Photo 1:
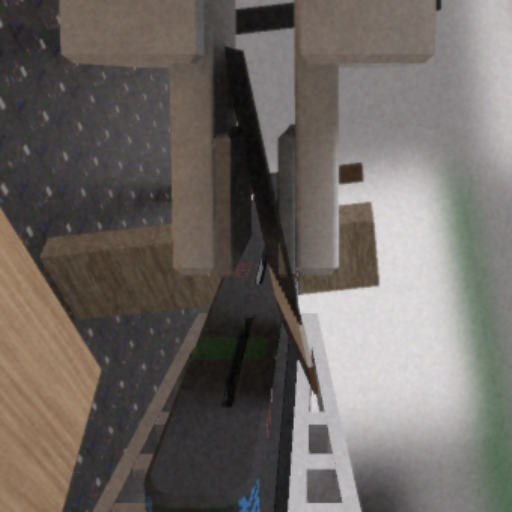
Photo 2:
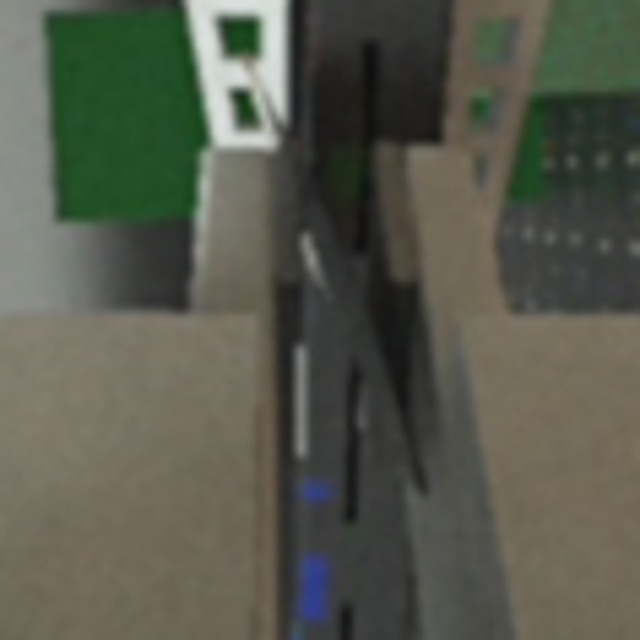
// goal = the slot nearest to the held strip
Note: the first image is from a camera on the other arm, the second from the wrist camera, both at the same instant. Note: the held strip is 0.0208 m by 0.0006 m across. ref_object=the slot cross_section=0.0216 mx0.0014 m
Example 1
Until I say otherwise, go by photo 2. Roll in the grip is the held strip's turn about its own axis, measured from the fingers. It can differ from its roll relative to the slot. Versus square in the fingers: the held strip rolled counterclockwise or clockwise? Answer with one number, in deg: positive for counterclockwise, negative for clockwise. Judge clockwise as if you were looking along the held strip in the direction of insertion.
17
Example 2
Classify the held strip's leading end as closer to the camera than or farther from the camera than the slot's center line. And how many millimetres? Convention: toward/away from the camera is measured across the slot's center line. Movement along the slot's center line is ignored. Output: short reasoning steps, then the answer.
Photo 2: tip at [276, 153], slot at [367, 153]
Photo 1: tip at [297, 351], slot at [238, 355]
Let g be the gap along the axis, d the offset away from photo 2's camera, and s the offset to the right in photo 2
s ≈ -8.5 mm
In photo 2 it looks -1.4 mm out along the axis: 0.41 g + 0.91 d + 0.08 s = -1.4
In photo 1 it looks -0.3 mm out along the axis: 0.84 g + 0.55 d + 0.04 s = -0.3
Solving: g = 0.8 mm, d = -1.2 mm
Answer: closer, 1.2 mm
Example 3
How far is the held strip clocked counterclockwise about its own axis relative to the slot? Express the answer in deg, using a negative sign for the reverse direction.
17
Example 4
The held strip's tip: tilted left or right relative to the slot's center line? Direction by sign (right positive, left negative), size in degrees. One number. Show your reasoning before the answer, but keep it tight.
Tip at [276, 153]
30 mm back along its center line: [353, 316]
If it were straight, that would be at [277, 320]
The difference has a component of 75.3 px right
At about 13.82 px/mm, that's 75.3 / 13.82 = 5.4 mm
Its rear end leans asin(5.4 / 30) = 10° that way, so its tip points left
Answer: -10
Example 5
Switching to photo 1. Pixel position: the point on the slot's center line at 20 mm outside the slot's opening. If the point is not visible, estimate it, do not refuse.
[234, 225]
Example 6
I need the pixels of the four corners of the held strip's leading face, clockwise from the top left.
[280, 319], [284, 318], [318, 392], [313, 393]
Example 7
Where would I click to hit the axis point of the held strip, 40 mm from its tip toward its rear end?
[237, 82]
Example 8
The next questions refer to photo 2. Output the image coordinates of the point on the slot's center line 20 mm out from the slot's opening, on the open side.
[384, 254]
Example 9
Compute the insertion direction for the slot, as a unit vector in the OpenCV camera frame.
[0.01, -0.44, 0.90]
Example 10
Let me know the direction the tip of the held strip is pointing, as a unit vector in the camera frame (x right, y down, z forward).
[-0.18, -0.44, 0.88]
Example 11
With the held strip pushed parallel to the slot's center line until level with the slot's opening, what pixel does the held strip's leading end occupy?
[276, 150]
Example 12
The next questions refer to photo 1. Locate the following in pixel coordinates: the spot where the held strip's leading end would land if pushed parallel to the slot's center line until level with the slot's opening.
[297, 356]
